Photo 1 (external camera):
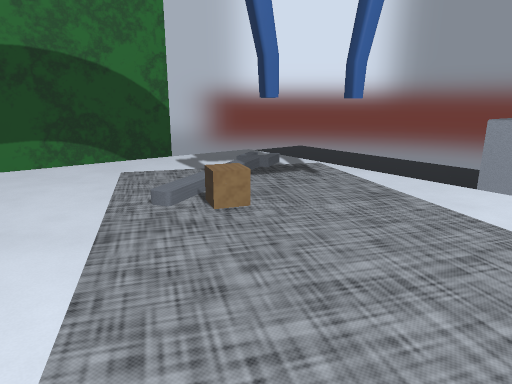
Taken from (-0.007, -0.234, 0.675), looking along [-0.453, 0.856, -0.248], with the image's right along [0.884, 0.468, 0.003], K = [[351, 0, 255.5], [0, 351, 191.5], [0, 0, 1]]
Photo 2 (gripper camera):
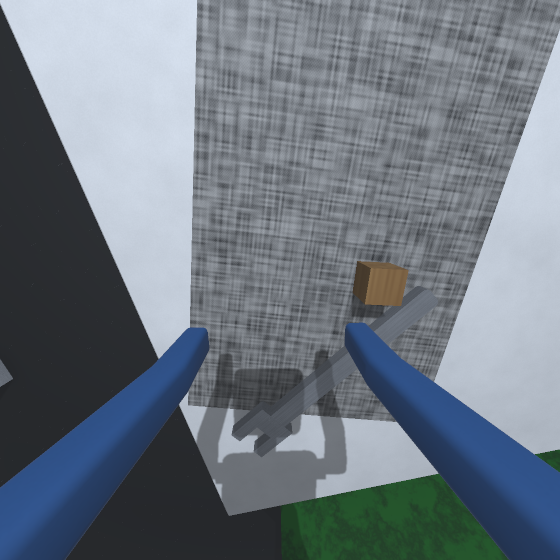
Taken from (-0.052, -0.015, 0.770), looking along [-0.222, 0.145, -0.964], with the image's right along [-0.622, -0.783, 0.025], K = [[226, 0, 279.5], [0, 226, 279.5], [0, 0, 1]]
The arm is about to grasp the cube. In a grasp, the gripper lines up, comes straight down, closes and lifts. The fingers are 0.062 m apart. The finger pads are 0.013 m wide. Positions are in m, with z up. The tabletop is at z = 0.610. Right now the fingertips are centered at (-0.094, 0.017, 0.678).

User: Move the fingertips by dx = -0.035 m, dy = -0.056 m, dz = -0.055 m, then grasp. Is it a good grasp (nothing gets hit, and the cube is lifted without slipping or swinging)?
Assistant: Yes.

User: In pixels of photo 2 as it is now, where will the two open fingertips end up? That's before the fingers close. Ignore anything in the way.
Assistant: (327, 287) and (416, 285)

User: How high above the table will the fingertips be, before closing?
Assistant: 0.013 m
